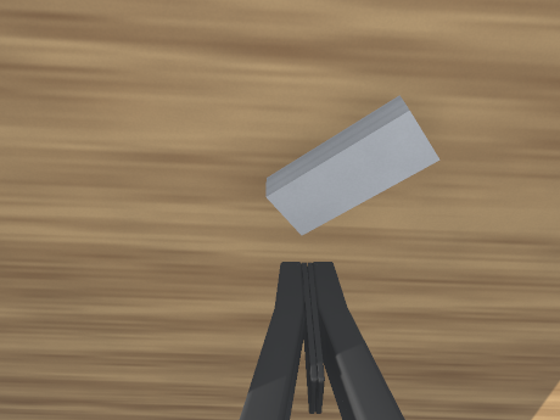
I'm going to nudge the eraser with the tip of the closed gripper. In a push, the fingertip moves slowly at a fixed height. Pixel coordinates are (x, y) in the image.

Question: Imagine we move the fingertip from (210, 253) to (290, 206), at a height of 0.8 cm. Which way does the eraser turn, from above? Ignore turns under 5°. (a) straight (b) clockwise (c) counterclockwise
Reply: a
